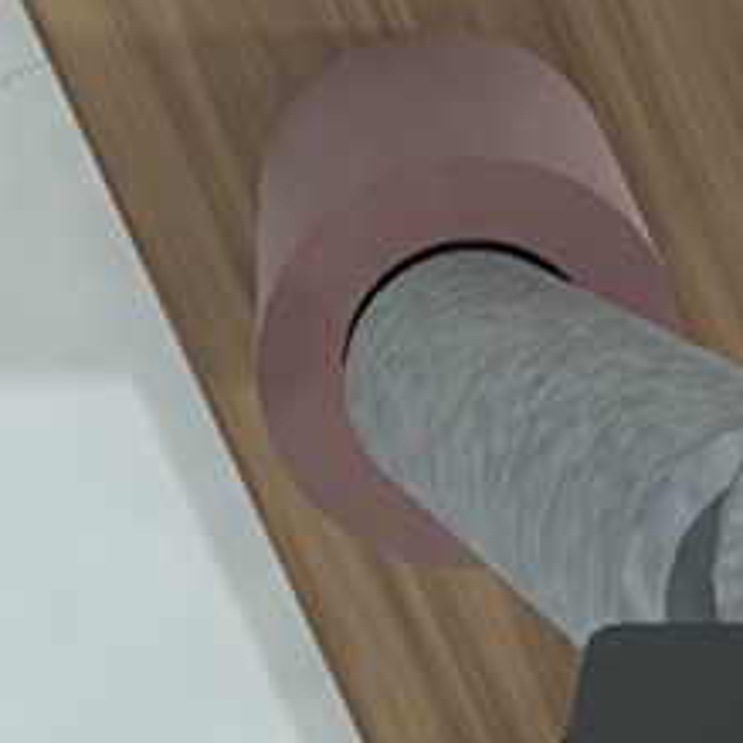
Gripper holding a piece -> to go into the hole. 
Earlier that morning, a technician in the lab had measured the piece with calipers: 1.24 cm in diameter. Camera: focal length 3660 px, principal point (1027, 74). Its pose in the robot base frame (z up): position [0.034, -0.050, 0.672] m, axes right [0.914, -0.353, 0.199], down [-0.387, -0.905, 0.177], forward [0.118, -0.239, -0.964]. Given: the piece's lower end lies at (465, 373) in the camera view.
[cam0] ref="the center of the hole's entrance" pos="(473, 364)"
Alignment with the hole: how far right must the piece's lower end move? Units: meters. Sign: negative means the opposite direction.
+0.0007

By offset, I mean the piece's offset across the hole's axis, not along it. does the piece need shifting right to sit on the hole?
yes

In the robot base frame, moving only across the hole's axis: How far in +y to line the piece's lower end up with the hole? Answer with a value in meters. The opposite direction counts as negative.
-0.0014

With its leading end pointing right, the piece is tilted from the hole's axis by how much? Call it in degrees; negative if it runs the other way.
-8

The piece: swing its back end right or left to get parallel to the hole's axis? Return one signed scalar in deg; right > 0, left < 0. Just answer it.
-8

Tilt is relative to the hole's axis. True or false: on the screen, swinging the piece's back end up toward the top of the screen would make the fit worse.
True

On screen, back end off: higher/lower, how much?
Higher, 7°

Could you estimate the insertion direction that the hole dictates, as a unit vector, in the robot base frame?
[0.00, 0.00, -1.00]

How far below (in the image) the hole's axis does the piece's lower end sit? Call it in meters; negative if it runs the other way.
-0.0012

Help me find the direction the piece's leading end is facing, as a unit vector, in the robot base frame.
[-0.18, -0.06, -0.98]
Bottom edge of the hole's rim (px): (476, 488)
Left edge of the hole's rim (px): (342, 371)
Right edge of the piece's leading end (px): (564, 366)
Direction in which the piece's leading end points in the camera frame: [-0.34, -0.05, 0.94]

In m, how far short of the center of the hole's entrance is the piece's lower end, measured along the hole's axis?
Can't tell exactly when looking along the axis: roughly 0.0000 to 0.0200 m. A side view would help.
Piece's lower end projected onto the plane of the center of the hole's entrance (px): (459, 342)
